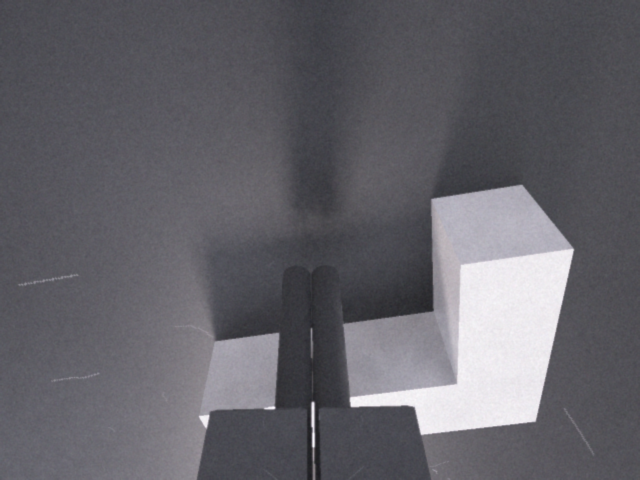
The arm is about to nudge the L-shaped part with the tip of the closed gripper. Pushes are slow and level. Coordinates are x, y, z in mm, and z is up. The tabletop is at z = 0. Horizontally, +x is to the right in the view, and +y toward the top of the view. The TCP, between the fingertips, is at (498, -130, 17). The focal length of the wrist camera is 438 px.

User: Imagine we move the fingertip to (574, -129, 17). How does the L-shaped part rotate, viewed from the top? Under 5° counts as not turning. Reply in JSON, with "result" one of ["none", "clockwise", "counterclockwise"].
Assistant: {"result": "clockwise"}
